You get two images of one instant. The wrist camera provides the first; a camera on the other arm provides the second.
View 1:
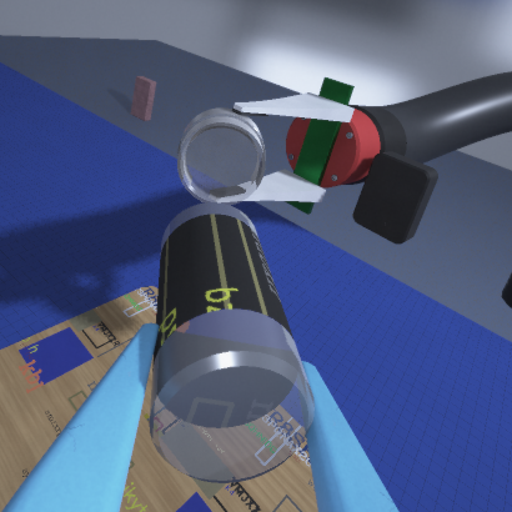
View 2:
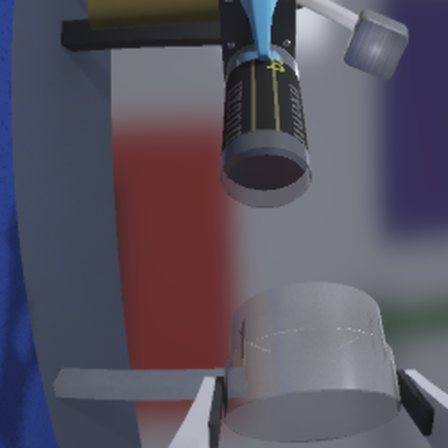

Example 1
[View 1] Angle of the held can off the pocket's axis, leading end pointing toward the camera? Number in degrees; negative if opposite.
1
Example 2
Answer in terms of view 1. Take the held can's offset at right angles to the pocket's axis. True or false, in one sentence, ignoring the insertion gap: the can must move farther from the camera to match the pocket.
False, it must not move farther from the camera.
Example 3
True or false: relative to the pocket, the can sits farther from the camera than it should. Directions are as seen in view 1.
True
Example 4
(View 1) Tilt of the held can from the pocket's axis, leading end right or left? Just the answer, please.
left
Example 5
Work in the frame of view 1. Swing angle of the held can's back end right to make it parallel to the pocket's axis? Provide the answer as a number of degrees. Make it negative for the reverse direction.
-6
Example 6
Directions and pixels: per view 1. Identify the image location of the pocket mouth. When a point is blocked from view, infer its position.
(221, 165)
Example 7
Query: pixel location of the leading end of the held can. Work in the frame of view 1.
(209, 244)
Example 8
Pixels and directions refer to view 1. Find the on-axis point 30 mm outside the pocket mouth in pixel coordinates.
(220, 186)
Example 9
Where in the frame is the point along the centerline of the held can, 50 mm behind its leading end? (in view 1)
(222, 336)
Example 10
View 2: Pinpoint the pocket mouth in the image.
(305, 323)
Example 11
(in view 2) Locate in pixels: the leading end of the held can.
(266, 183)
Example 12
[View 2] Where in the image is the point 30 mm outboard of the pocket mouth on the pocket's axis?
(299, 249)
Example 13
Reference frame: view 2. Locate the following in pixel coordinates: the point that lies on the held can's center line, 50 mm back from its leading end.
(263, 104)
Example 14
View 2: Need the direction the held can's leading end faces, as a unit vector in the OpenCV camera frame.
[0.00, 0.75, -0.66]
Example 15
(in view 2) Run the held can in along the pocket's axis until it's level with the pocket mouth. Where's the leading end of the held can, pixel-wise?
(270, 325)
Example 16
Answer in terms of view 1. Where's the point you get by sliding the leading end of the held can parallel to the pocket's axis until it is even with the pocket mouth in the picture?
(214, 183)
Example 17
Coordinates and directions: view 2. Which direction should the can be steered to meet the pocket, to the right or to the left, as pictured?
It should be steered to the right.
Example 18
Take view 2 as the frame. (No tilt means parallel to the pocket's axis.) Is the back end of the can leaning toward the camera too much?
Yes
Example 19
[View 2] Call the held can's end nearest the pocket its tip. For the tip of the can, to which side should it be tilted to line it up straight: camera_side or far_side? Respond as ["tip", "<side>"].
["tip", "camera_side"]
